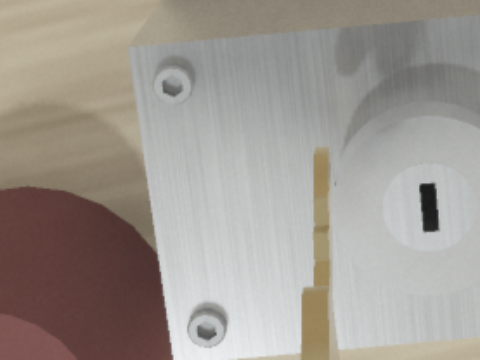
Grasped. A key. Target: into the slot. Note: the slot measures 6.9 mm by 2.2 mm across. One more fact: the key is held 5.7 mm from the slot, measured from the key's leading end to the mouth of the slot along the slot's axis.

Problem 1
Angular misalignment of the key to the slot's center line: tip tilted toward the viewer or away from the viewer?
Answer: toward

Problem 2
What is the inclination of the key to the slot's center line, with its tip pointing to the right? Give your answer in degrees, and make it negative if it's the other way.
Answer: -1

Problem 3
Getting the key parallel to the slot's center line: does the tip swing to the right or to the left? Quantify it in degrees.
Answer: 1 degree right

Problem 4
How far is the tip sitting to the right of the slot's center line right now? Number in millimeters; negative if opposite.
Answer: -14

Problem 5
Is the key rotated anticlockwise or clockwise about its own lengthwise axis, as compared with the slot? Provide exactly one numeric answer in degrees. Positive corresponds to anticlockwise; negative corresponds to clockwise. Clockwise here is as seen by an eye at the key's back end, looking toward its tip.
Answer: -1

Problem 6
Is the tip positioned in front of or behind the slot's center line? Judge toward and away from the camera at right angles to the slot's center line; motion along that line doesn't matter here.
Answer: in front
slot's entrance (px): (429, 207)
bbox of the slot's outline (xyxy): [418, 182, 439, 232]
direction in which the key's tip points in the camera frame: [-0.04, -0.65, 0.76]
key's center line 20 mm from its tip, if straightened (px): (316, 208)
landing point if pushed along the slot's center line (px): (323, 138)
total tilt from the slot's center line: 25 degrees
